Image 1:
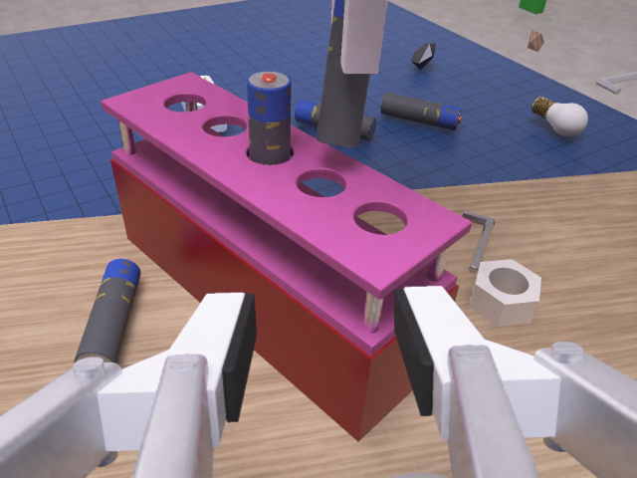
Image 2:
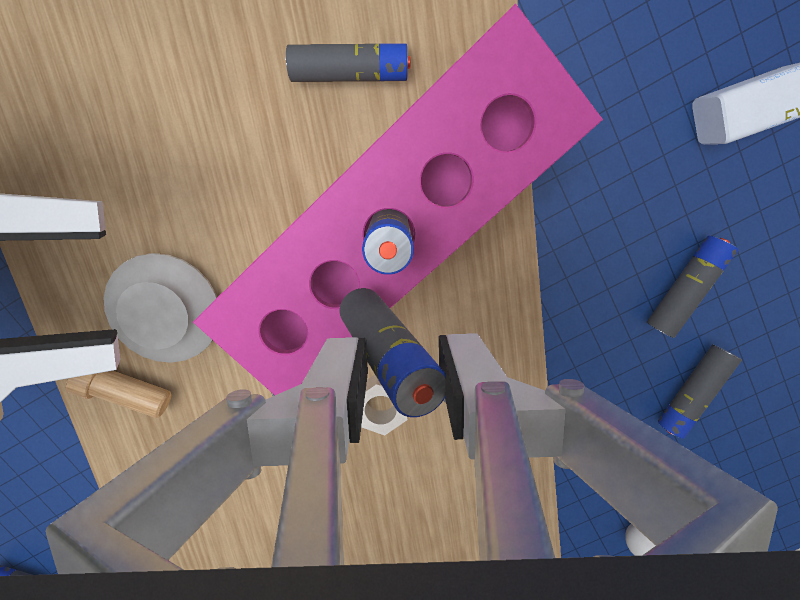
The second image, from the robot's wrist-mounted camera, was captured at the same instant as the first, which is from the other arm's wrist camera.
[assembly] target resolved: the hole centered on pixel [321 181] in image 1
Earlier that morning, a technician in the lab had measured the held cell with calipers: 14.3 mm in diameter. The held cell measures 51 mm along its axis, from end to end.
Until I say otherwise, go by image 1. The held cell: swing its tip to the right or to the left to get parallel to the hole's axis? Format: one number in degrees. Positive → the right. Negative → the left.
4.6
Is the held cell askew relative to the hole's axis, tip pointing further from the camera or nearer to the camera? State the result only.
Nearer
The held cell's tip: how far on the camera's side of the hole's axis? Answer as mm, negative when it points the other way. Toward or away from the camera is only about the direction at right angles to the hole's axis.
-9.8
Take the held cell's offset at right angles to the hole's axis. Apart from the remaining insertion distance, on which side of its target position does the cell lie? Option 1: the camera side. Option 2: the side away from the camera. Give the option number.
2
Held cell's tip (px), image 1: (337, 143)
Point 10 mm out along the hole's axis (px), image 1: (322, 155)
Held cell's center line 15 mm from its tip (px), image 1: (344, 97)
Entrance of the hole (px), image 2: (334, 284)
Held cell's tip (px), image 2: (360, 308)
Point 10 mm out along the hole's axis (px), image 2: (330, 293)
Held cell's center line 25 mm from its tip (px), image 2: (386, 343)
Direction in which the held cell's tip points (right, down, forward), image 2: [-0.35, -0.37, 0.86]
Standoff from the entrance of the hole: 9.2 mm
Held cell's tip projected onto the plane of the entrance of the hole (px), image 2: (362, 299)
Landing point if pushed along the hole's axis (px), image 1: (335, 166)
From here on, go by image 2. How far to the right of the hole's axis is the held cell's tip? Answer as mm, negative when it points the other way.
10.6
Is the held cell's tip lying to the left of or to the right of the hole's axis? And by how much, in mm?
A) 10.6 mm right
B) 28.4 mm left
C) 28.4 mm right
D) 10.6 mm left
A
